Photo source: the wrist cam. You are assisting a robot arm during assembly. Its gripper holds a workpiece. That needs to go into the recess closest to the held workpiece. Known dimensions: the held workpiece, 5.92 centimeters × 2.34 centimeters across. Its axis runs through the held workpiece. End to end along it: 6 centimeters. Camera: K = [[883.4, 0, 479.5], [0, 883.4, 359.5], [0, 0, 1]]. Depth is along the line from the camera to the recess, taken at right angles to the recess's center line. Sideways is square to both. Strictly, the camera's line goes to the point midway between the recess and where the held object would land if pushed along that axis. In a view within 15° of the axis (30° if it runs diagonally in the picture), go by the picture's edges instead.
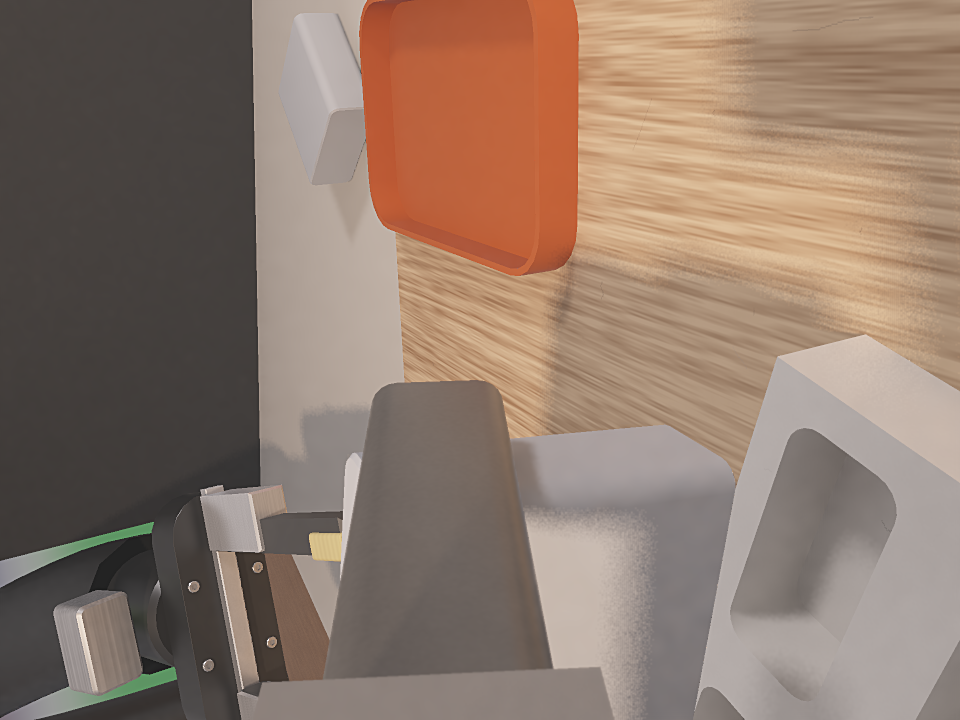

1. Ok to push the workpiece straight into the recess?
Not yet. Tilt the workpiece's rear end 8 deg toward the bottom of the picture, pivoting on its leading end. Twist it 14 deg clockwise, as seen from its rear end. Shift the workpiece 6 mm toward the bottom of the picture and 15 mm away from the viewer. Then slide it straight in.
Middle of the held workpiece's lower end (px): (673, 589)
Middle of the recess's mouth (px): (802, 569)
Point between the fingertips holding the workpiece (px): (444, 597)
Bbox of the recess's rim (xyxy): [724, 415, 906, 713]
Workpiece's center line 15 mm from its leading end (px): (604, 602)
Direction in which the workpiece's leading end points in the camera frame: [0.91, -0.04, 0.42]
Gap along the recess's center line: 44 mm
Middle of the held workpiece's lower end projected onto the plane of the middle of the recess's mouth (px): (837, 526)
